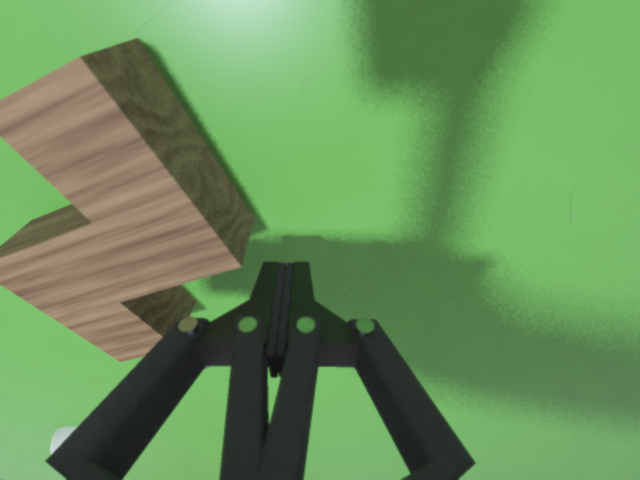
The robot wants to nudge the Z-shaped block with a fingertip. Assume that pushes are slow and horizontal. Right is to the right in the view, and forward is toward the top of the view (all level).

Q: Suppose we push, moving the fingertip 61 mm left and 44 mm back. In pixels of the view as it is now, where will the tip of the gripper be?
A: (151, 345)

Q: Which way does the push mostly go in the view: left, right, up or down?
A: left

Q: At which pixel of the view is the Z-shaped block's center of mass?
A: (126, 241)

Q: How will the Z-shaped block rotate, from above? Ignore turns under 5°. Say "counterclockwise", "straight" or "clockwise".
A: clockwise
